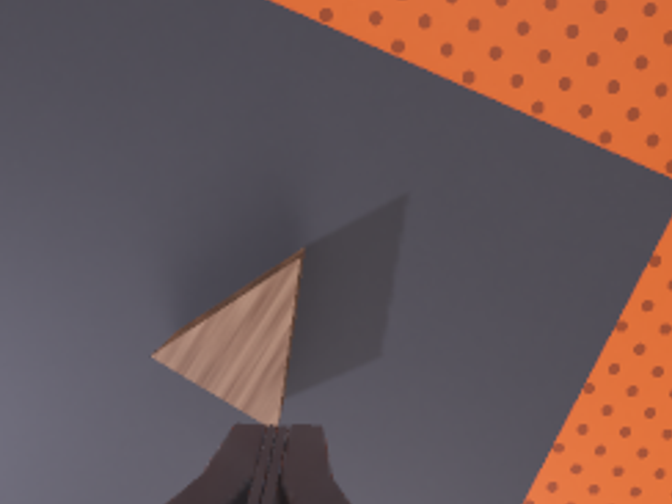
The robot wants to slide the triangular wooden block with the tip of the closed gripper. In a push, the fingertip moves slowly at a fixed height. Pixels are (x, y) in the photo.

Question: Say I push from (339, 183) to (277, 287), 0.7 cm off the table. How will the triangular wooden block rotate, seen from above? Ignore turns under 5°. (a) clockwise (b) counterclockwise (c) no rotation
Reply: c
